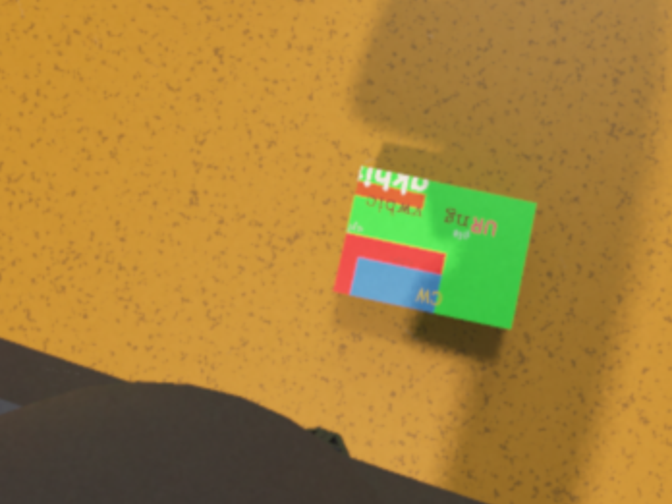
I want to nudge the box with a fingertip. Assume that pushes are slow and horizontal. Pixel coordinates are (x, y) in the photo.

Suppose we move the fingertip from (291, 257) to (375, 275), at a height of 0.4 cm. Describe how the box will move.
It slides, and turns counterclockwise by about 10° (seen from above).
